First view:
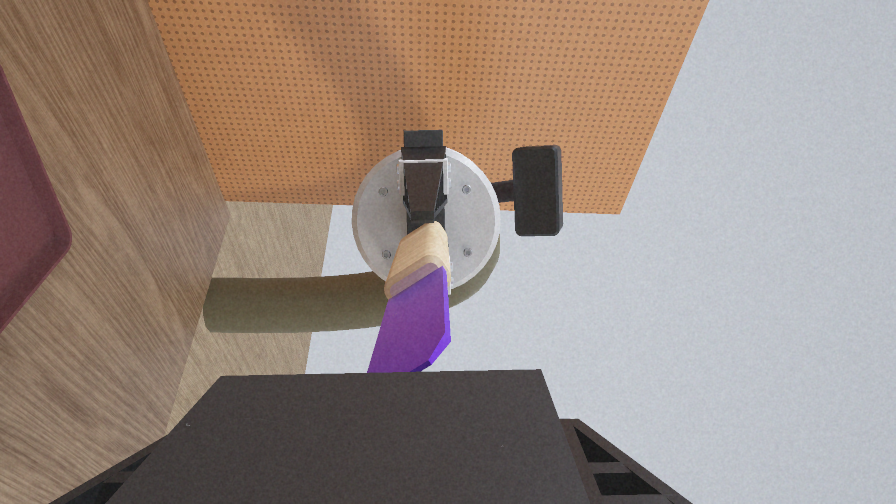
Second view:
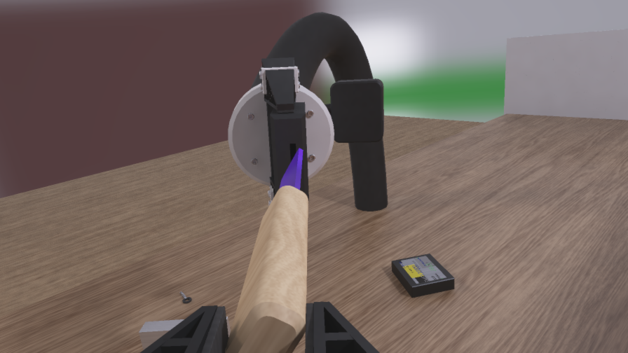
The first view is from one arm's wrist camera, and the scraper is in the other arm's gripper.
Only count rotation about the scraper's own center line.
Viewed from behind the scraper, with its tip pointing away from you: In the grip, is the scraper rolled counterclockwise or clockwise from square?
Clockwise
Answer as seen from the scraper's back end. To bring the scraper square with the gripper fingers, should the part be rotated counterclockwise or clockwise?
Counterclockwise
